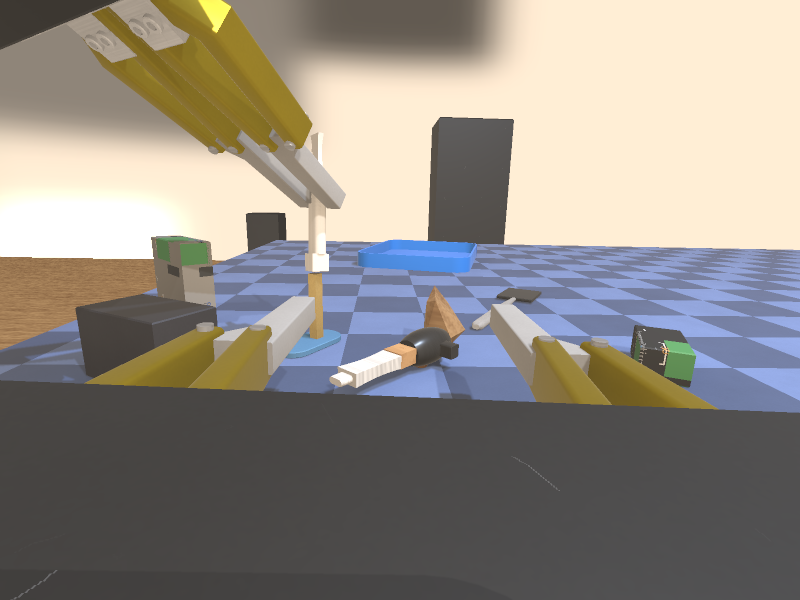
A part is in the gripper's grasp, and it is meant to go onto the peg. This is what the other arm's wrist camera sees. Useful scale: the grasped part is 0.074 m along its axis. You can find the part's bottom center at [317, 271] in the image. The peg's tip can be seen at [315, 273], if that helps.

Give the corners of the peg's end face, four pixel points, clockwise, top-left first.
[307, 273], [314, 272], [322, 273], [315, 274]

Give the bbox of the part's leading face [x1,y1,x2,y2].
[304, 270, 329, 271]

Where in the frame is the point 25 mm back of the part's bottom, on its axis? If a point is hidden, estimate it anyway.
[317, 226]

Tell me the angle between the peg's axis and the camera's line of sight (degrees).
80°

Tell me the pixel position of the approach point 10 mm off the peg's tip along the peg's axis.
[314, 255]

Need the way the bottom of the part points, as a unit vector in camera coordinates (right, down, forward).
[-0.02, 0.99, 0.12]

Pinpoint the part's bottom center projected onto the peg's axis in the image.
[314, 271]

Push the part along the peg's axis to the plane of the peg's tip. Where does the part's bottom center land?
[317, 273]

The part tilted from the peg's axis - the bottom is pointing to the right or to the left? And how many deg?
left, 1°

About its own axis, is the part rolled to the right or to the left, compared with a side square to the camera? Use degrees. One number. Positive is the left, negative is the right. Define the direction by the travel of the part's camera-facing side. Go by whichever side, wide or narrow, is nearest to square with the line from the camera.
-26

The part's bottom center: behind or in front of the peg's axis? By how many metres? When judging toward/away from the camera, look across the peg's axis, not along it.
Can't tell exactly from this view: probably between 0.0080 m in front and 0.0060 m behind. A closer look or another angle would help.

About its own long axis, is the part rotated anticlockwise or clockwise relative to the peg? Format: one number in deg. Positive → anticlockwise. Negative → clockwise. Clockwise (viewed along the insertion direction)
-22

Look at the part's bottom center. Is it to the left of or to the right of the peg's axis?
right

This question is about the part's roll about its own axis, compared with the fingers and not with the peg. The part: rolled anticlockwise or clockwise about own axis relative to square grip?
clockwise
